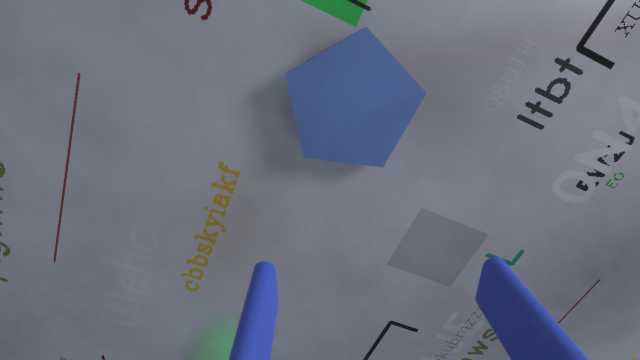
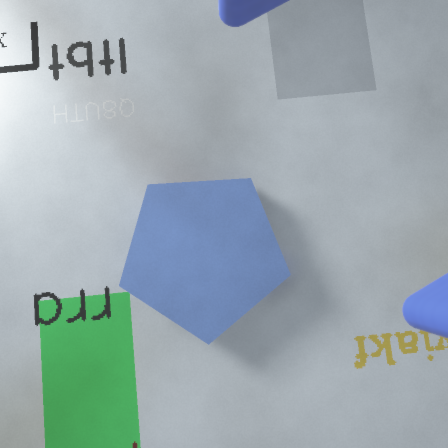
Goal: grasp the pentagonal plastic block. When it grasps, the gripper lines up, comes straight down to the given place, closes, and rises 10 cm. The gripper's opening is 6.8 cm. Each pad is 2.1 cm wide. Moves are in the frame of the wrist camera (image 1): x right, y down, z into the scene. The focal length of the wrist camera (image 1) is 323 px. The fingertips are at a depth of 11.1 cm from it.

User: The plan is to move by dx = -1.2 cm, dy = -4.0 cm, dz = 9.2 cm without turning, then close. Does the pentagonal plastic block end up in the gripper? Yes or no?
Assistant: No

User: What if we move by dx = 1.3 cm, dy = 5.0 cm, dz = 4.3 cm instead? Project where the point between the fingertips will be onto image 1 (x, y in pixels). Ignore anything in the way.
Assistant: [388, 358]

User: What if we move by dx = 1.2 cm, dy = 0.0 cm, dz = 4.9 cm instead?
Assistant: [383, 249]

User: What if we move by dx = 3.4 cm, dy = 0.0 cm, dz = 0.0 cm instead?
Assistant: [476, 280]

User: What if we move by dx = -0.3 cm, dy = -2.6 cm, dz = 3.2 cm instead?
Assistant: [358, 200]

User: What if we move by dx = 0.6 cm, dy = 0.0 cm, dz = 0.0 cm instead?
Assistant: [394, 280]

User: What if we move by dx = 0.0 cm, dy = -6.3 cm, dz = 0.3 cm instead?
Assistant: [375, 98]
